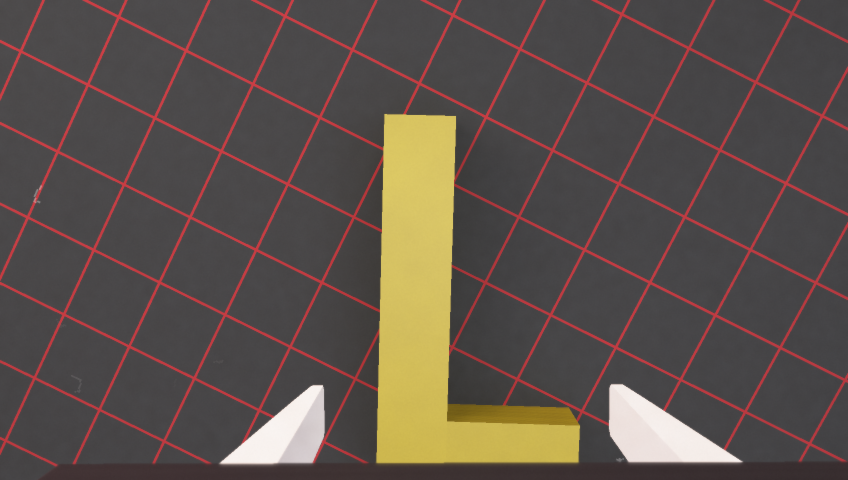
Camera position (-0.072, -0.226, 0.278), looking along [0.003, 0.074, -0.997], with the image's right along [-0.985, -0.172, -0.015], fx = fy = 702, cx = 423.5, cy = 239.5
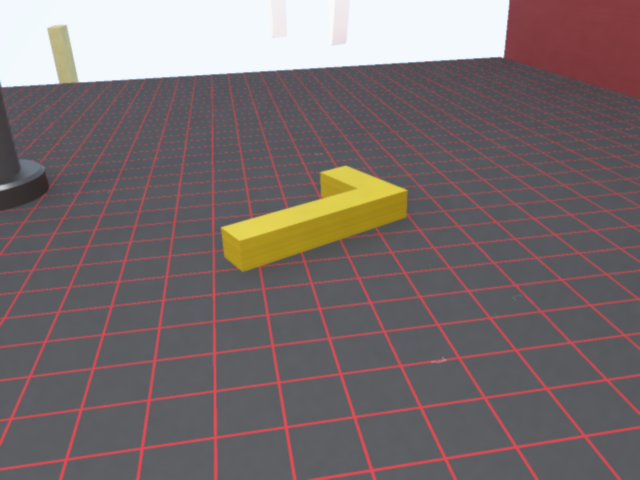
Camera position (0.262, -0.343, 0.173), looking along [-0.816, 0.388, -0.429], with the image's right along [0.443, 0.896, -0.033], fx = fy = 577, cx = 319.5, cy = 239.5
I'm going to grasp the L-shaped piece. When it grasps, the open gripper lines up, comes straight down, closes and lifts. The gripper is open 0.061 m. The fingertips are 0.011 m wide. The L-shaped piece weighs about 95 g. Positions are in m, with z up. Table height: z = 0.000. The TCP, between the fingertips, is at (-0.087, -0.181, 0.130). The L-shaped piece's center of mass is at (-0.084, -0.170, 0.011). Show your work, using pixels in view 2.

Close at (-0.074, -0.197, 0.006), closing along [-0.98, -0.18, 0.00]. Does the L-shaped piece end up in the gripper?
Open fingertips: (277, 218) and (327, 245)
Their height above the table: 0.006 m
Way in: clear.
The fingers overlap it by 0.015 m from their tips.
Width at the pads: 0.026 m
Once gripped, the pads press on it head-on.
Weight: about 95 g
Center of mass: (329, 212), 0.030 m horizontally from the middle of where it's gripped
The pads can hold that.
Answer: Yes.
